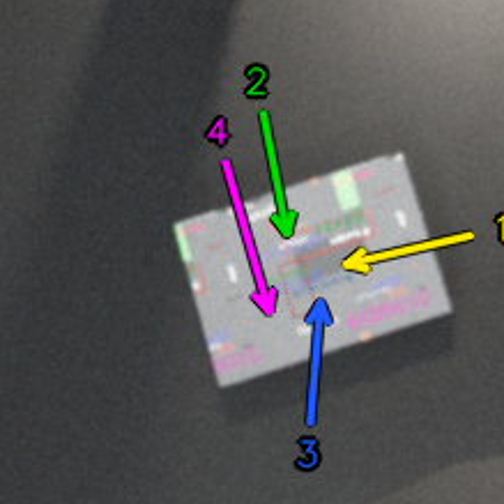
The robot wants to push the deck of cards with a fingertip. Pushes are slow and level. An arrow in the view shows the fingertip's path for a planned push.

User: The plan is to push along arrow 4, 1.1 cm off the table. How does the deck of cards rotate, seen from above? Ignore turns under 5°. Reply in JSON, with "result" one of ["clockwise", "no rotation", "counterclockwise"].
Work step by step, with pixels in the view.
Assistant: The push goes from (225, 162) to (268, 311).
In the view, it goes mostly down.
The center of mass is at (317, 268).
The push's line passes left of the center of mass.
Pushing down, left of the center of mass, turns it counterclockwise.
Answer: {"result": "counterclockwise"}
